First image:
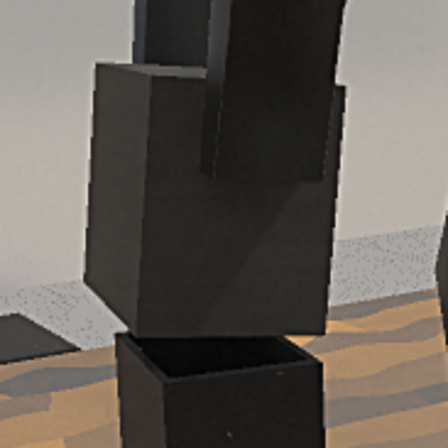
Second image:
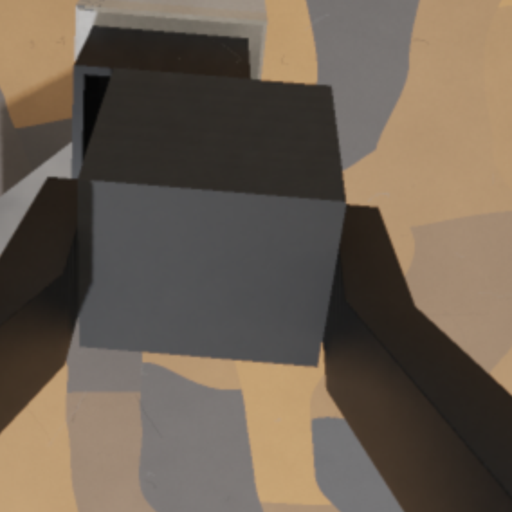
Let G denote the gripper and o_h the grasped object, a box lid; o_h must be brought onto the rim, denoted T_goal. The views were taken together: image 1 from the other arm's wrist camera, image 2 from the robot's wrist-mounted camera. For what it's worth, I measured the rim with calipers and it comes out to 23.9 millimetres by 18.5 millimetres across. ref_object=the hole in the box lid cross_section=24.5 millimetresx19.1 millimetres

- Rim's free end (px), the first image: x=212, y=346
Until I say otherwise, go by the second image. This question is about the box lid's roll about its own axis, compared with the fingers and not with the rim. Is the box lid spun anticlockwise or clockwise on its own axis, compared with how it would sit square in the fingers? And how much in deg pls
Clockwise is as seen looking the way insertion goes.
1° anticlockwise
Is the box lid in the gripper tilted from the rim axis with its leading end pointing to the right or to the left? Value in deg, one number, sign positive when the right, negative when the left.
1
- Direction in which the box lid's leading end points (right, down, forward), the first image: [-0.07, 0.99, 0.15]
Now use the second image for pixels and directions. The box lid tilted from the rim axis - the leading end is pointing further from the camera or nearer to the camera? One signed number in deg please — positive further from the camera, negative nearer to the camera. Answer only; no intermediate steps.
-7
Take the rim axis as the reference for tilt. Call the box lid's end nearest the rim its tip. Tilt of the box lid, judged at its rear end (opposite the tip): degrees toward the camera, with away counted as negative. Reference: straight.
-7°
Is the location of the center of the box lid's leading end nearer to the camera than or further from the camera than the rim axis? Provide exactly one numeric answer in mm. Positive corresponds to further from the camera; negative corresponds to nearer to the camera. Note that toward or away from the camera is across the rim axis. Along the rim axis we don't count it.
0
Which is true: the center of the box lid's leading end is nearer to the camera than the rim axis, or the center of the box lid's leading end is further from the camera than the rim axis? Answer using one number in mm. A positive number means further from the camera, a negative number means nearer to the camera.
0
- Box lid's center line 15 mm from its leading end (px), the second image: x=210, y=211
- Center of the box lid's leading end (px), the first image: x=196, y=308
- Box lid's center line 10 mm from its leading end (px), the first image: x=202, y=229
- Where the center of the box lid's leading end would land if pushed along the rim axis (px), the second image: x=216, y=146
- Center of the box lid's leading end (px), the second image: x=216, y=153
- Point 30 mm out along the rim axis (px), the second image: x=140, y=234
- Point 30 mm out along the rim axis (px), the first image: x=199, y=93
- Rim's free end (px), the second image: x=158, y=137
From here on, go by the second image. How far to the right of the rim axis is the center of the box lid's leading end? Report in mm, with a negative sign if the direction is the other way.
8
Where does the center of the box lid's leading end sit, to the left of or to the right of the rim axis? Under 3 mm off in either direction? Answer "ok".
Right
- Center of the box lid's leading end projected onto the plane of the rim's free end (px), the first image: x=197, y=330
